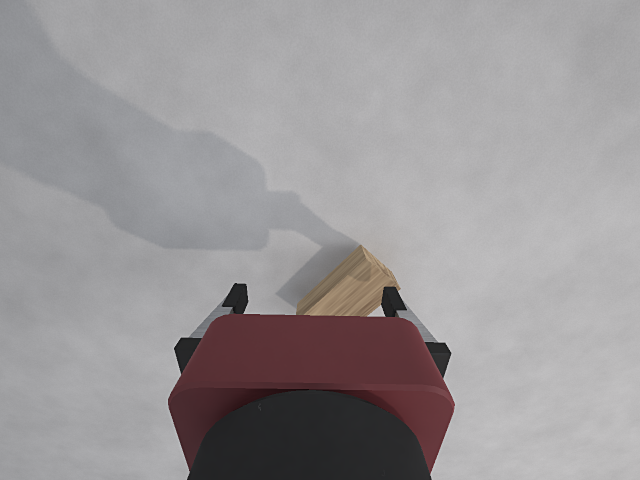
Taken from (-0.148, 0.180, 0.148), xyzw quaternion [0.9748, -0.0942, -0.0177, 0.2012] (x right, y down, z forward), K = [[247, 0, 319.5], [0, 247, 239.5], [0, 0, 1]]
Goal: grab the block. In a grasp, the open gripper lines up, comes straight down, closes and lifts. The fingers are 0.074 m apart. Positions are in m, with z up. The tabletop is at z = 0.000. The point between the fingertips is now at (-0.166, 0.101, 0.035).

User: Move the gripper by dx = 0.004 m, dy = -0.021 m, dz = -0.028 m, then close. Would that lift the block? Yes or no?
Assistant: Yes

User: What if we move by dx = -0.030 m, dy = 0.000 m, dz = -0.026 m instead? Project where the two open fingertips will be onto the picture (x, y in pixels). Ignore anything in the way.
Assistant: (214, 276) and (327, 279)

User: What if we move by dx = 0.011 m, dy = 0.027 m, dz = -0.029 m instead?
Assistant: (263, 225) and (384, 228)

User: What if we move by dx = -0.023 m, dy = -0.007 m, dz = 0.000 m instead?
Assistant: (211, 309) and (342, 311)

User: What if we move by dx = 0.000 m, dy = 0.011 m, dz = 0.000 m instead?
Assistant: (241, 276) and (380, 279)
